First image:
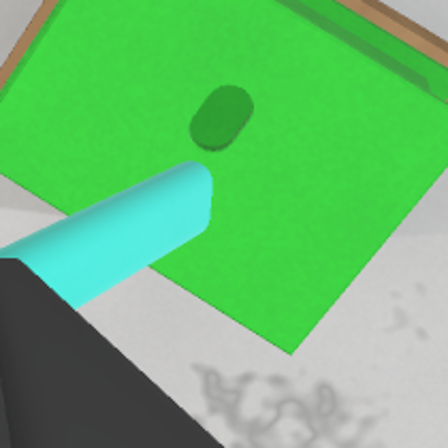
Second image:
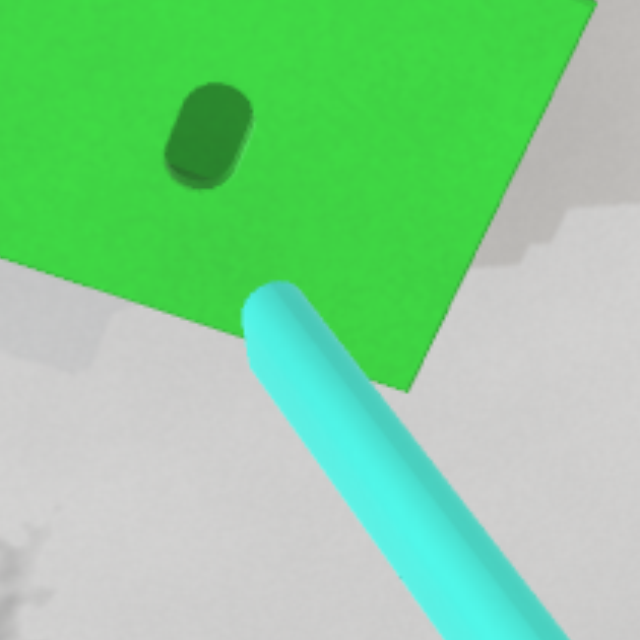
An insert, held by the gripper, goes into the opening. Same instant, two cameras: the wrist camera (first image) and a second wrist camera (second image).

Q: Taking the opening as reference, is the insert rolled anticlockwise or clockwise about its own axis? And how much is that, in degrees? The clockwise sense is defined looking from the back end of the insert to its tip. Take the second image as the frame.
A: Anticlockwise, 30°

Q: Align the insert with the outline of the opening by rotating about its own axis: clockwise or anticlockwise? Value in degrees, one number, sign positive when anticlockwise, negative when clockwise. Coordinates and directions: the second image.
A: -30

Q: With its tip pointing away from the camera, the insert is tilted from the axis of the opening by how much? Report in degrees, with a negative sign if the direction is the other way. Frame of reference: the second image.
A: -9

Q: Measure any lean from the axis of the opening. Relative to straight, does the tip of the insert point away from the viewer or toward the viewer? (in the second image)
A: toward

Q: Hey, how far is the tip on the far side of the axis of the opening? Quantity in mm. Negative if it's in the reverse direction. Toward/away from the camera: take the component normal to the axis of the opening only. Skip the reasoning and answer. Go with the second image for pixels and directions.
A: +1.3

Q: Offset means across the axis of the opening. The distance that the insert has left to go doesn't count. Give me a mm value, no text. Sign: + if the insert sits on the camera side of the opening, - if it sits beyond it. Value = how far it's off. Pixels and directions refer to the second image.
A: -1.3

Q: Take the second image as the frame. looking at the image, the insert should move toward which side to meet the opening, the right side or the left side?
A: the left side

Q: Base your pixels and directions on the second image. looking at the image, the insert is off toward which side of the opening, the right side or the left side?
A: the right side

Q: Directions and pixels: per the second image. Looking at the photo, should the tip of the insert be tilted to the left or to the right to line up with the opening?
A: To the right.

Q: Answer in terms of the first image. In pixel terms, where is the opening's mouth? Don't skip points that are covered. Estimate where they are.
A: (220, 119)

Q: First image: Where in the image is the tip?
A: (190, 198)

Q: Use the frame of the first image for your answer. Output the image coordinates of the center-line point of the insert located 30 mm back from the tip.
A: (67, 265)

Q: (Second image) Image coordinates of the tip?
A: (274, 329)

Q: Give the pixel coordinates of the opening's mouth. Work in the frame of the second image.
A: (209, 138)

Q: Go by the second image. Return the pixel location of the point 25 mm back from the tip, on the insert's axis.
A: (451, 567)

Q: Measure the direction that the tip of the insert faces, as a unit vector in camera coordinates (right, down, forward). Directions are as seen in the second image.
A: [-0.52, -0.60, 0.61]

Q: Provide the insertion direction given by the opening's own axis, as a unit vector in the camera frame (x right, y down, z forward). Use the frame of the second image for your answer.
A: [-0.25, -0.55, 0.80]

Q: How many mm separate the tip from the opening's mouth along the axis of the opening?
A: 28.5 mm

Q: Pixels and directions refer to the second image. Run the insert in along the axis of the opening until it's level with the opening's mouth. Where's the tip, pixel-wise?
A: (240, 151)

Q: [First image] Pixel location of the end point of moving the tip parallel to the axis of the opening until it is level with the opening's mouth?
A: (202, 107)
